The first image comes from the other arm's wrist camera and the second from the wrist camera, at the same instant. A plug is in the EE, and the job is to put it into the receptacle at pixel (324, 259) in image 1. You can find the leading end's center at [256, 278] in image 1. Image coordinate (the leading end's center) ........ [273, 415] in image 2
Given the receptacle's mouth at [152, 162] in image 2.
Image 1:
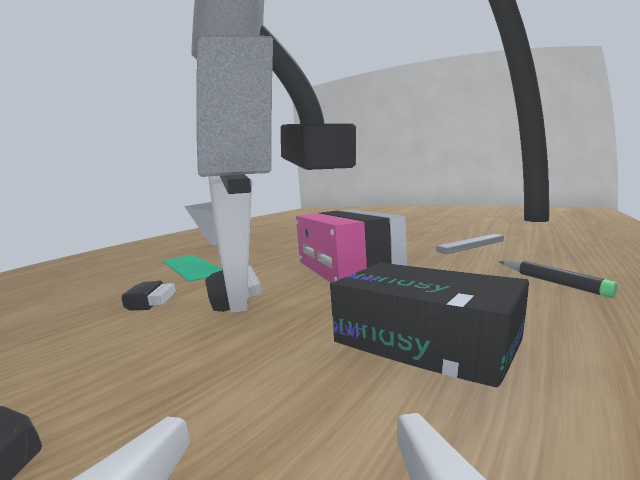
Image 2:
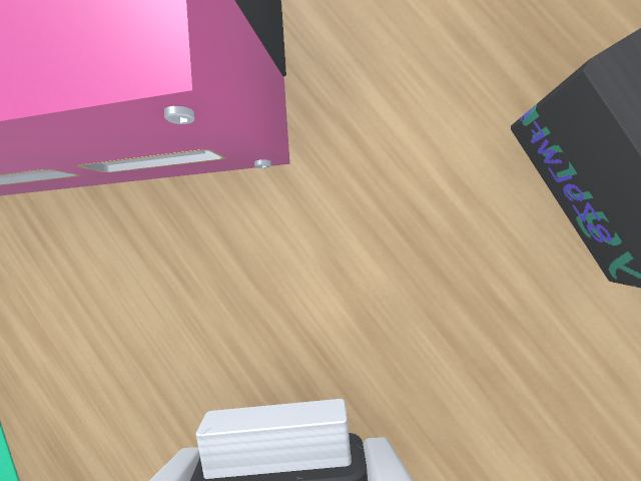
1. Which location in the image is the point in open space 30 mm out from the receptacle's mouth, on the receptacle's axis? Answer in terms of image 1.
[286, 264]

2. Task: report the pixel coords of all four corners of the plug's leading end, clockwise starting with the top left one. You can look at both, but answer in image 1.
[250, 264], [260, 283], [263, 293], [253, 274]

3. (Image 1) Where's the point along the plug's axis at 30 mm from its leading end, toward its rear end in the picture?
[213, 292]

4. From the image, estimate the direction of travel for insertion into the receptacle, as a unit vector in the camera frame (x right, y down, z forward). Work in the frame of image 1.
[0.94, -0.13, 0.32]

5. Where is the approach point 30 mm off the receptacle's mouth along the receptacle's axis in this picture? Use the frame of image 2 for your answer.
[161, 292]

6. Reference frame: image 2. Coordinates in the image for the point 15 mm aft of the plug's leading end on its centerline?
[281, 475]

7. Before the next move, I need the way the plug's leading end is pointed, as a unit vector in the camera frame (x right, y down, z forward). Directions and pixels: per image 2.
[-0.10, -0.98, -0.17]

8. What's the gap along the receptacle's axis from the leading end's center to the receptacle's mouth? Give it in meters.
0.0575 m

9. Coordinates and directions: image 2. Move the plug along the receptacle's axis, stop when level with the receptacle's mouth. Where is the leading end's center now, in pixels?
[255, 149]

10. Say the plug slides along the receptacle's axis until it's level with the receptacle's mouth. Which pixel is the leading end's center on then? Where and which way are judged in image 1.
[336, 265]

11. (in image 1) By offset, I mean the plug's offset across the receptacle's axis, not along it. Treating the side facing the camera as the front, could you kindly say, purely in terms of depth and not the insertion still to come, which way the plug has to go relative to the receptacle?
Toward the back

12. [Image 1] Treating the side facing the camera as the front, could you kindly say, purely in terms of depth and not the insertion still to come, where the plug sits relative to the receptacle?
In front of it

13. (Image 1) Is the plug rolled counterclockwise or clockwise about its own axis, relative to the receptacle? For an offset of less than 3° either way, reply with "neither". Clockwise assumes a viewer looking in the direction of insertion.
clockwise

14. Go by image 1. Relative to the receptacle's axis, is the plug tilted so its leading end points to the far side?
no

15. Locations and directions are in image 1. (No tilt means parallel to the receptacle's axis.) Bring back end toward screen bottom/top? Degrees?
Toward screen top, 10°

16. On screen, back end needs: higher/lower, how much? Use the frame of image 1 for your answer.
Higher, 10°

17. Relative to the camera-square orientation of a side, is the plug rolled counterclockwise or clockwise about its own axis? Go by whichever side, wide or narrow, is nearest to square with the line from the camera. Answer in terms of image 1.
clockwise

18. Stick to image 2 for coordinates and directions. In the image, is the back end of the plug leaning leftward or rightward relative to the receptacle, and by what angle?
Rightward, 5°

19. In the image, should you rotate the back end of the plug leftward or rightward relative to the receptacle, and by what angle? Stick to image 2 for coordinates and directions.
Leftward, 5°
